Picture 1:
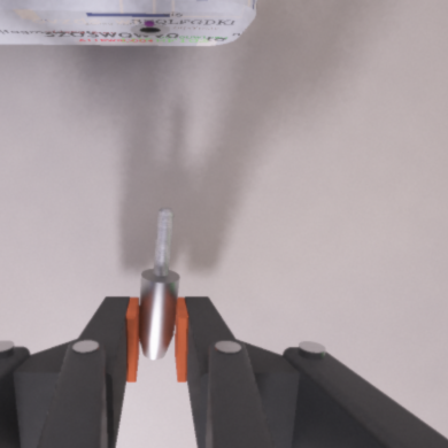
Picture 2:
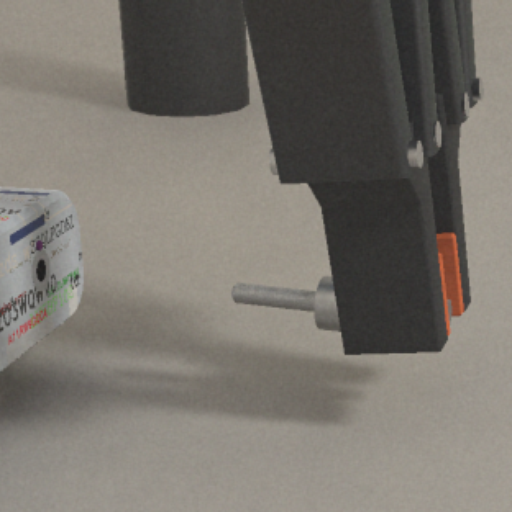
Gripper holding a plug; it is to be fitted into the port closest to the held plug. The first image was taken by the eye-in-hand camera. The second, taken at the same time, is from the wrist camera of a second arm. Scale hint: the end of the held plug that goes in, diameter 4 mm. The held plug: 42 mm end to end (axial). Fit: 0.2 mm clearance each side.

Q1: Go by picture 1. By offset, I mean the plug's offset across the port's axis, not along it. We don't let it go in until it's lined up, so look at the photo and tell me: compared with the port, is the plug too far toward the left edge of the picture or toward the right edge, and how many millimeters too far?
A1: Toward the right edge, 4 mm

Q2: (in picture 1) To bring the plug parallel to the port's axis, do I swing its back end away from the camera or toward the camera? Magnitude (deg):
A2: 1° toward

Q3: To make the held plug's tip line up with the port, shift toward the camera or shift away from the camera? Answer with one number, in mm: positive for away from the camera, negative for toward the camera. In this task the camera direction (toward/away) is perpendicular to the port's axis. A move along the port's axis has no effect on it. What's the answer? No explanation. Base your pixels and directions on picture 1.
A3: -3
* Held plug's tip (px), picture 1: (166, 208)
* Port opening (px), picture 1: (150, 29)
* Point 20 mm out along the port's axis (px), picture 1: (150, 134)
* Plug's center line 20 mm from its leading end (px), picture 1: (160, 282)
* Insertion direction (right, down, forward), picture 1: [0.01, -0.94, -0.34]
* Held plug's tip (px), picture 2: (234, 292)
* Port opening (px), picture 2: (41, 270)
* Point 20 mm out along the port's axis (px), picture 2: (140, 276)
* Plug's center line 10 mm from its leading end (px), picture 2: (283, 297)
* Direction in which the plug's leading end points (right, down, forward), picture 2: [-0.98, -0.12, 0.18]
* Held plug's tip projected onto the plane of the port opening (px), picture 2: (51, 280)
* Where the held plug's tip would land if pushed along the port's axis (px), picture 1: (168, 34)
